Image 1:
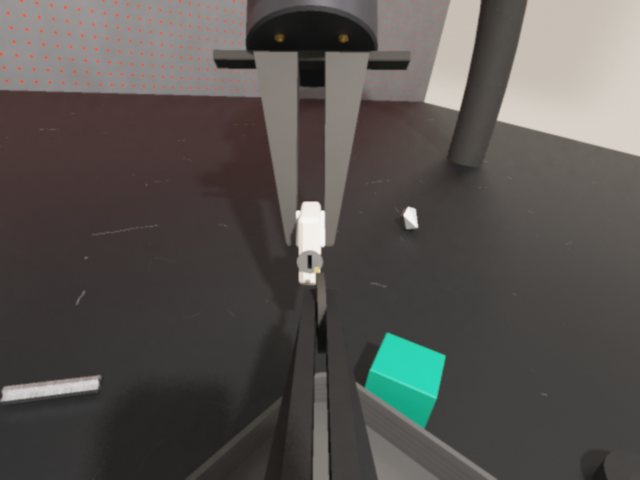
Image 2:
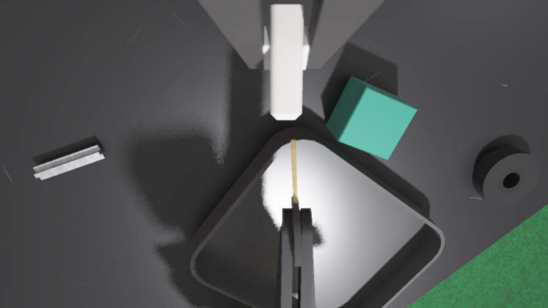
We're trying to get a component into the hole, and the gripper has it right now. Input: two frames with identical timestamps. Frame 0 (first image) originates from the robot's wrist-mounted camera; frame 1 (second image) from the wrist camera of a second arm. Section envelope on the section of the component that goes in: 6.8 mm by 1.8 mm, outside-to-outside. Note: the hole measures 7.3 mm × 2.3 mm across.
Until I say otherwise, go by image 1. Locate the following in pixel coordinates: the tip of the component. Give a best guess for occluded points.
(316, 271)
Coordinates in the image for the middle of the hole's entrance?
(309, 261)
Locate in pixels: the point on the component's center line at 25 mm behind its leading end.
(318, 294)
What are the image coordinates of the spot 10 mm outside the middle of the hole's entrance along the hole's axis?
(309, 269)
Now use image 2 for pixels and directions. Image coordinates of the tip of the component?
(293, 139)
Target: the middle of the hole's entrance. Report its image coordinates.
(284, 110)
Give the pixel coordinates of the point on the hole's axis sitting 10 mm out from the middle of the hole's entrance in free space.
(284, 135)
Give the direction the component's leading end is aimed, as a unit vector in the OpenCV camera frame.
[-0.04, -0.97, -0.25]
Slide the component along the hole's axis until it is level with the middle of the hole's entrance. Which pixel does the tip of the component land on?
(293, 110)
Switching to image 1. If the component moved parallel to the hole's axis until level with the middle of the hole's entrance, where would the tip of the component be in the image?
(316, 262)
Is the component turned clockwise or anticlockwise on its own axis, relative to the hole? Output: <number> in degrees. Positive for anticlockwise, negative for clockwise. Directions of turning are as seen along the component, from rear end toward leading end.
0
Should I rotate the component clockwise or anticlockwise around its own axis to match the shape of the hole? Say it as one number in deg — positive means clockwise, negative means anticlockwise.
0
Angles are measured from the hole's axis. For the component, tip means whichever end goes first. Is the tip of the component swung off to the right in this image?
No.
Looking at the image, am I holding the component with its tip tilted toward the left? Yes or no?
Yes
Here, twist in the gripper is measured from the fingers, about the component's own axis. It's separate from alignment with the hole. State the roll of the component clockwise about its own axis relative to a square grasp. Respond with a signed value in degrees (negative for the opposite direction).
0
